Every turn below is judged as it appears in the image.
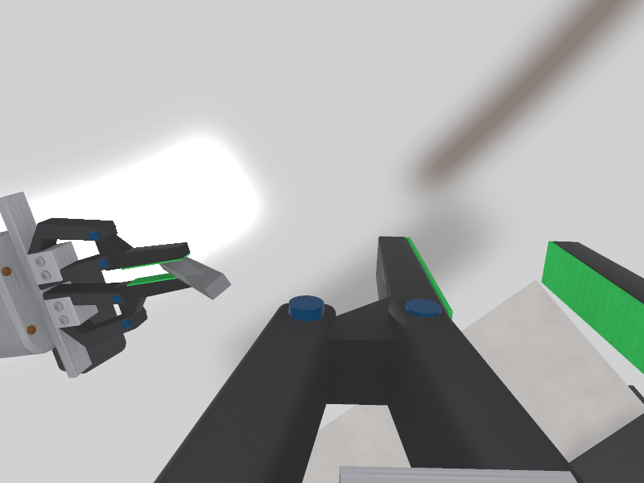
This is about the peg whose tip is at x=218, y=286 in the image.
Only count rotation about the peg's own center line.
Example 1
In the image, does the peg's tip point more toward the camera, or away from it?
toward

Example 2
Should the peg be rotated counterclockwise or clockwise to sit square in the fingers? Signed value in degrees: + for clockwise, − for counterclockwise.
19
